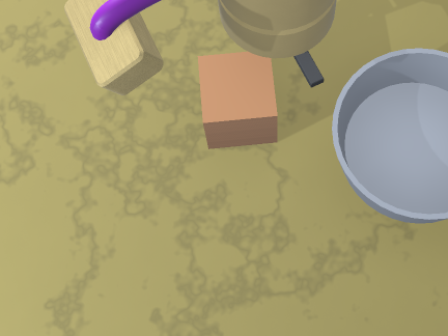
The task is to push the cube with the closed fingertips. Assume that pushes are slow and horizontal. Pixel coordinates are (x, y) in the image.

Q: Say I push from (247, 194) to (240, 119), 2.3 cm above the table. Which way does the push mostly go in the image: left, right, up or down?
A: up

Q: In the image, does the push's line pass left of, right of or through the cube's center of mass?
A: Through it

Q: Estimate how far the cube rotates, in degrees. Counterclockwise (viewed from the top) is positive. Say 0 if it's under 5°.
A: 0
